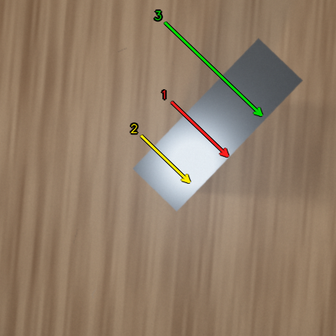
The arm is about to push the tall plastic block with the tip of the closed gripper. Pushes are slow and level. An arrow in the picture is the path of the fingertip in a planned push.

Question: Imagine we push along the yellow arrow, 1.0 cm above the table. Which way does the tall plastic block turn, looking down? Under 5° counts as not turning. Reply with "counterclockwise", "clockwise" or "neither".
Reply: counterclockwise
